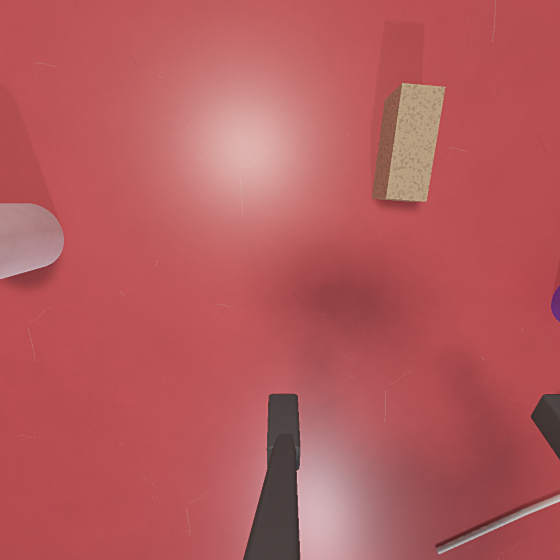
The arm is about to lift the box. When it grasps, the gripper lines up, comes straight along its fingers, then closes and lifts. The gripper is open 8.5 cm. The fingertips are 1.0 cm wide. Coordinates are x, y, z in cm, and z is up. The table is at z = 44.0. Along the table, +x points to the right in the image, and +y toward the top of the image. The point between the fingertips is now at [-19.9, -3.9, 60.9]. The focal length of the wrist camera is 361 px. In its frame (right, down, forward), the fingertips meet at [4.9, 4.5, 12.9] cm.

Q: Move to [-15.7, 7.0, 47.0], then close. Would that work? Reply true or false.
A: true

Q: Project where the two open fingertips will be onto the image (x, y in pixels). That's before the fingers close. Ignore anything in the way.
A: [352, 142] and [479, 143]
